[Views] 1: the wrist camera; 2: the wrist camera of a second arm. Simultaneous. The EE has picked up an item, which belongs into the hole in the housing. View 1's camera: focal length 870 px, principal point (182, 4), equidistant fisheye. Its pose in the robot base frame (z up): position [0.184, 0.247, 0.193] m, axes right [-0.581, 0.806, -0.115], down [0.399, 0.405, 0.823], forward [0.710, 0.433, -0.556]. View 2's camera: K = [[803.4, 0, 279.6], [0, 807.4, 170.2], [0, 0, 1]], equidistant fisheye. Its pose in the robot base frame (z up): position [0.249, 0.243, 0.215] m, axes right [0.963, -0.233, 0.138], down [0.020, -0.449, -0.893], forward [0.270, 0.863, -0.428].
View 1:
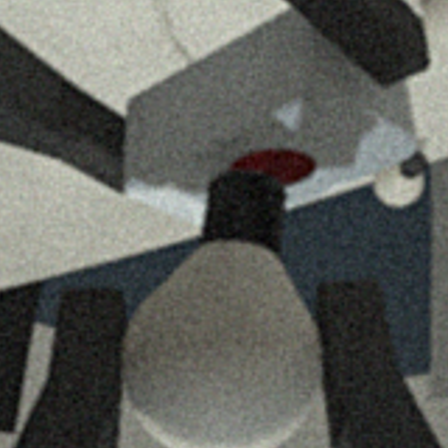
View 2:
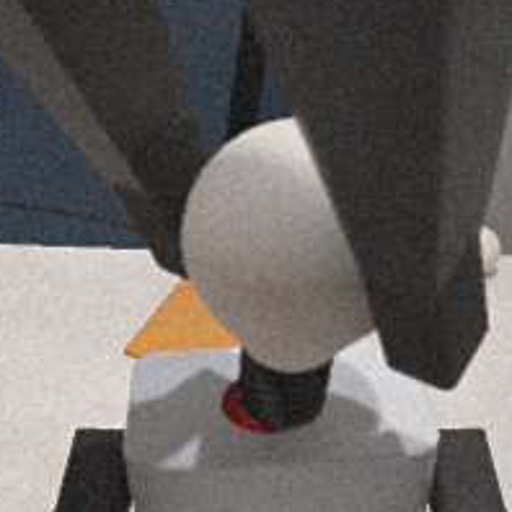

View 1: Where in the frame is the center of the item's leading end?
(248, 189)
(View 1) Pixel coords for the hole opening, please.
(272, 169)
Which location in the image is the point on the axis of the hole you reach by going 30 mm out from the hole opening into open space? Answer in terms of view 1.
(284, 362)
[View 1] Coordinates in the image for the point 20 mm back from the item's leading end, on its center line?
(229, 314)
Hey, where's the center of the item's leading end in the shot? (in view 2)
(281, 397)
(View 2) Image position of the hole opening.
(268, 401)
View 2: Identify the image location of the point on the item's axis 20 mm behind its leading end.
(294, 286)
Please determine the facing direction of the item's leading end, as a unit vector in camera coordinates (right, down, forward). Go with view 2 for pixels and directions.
[-0.08, 0.83, 0.56]
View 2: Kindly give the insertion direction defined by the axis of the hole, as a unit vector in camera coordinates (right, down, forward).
[0.00, 0.91, 0.41]
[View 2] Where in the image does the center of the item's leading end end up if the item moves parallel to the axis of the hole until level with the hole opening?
(281, 421)
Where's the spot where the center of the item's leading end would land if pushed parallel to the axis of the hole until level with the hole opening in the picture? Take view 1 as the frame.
(246, 163)
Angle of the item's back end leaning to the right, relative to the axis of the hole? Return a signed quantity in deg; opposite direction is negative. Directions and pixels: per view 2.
4.6
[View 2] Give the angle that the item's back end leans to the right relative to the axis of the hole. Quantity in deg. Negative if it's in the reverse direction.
4.6
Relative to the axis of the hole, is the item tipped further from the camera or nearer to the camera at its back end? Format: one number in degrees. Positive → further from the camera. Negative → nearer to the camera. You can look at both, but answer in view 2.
-9.6
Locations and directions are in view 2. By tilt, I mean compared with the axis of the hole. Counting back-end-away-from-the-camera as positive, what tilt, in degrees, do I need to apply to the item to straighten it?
9.6 degrees
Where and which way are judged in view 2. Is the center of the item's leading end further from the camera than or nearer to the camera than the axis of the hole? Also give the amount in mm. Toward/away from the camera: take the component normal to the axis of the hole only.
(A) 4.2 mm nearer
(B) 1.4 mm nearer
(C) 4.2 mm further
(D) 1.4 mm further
A
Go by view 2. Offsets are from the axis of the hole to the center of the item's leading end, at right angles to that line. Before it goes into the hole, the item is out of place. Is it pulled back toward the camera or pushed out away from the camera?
Pulled back
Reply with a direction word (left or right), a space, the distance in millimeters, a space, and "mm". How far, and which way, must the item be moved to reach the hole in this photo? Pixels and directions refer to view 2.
left 1.7 mm
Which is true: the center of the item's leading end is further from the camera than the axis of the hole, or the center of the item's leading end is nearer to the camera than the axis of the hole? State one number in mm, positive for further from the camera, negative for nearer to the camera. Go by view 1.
-2.5
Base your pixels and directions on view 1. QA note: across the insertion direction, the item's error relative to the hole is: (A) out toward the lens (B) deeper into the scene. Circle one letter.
A
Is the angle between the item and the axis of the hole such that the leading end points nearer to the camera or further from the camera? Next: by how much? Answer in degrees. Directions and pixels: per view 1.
5.3 deg further
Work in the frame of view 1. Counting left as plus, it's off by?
3.8 mm
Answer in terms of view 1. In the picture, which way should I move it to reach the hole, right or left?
right
